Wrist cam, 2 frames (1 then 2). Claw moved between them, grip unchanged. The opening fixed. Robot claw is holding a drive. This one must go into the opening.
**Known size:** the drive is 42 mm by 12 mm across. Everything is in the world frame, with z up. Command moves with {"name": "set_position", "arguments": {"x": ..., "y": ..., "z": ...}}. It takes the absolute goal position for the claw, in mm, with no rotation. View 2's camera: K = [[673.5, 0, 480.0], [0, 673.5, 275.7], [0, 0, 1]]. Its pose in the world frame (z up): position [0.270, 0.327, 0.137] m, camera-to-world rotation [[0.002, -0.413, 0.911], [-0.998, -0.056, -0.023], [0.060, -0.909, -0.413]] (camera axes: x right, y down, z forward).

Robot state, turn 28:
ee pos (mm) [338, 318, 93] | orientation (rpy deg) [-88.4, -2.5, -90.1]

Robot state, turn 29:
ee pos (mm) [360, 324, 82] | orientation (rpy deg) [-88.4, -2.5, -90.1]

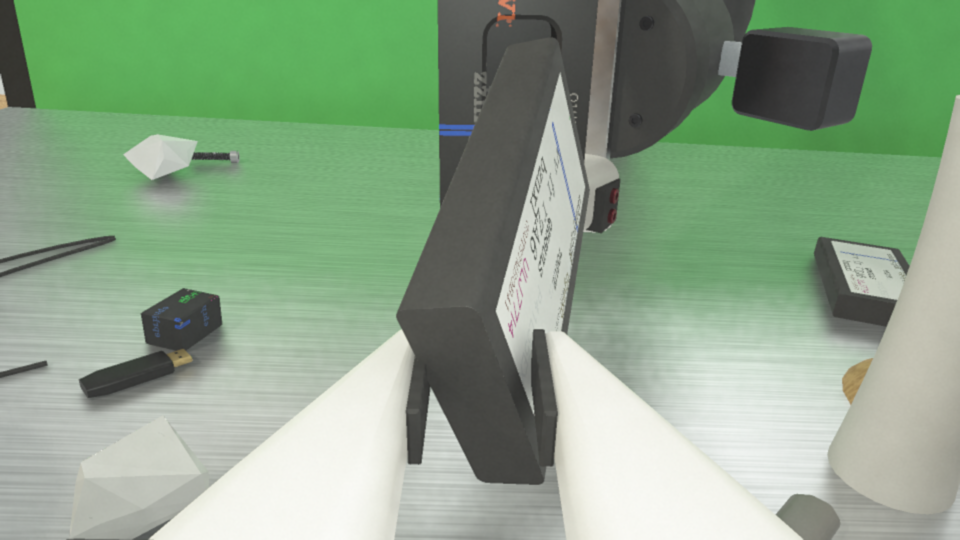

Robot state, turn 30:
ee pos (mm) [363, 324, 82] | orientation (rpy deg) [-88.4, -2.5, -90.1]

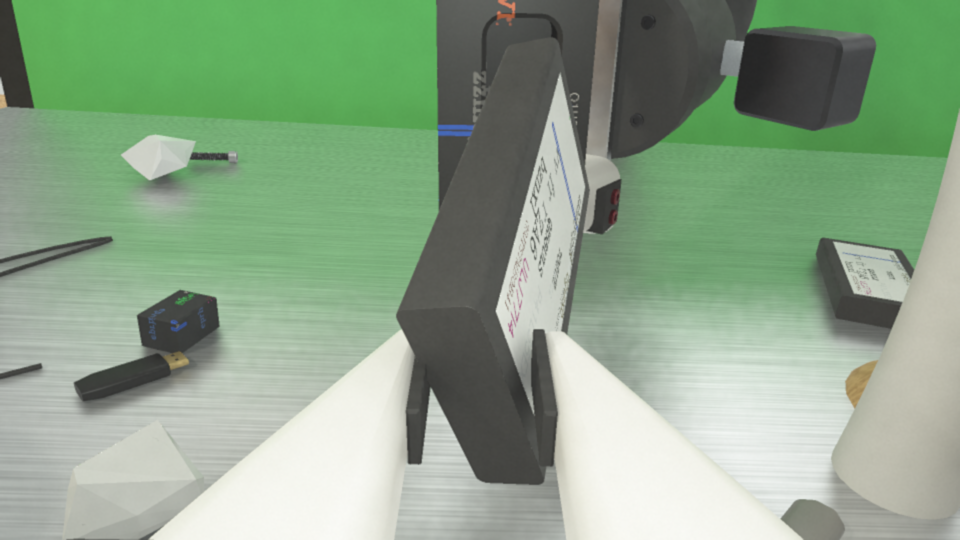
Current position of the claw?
[363, 324, 82]

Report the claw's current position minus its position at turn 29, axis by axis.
[3, 0, 0]

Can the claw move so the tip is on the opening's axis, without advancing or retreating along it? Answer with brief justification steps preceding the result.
Now at [363, 324, 82]
Move by [0, 6, -2]
x: 363 + 0 = 363
y: 324 + 6 = 330
z: 82 - 2 = 80
Answer: {"name": "set_position", "arguments": {"x": 363, "y": 330, "z": 80}}
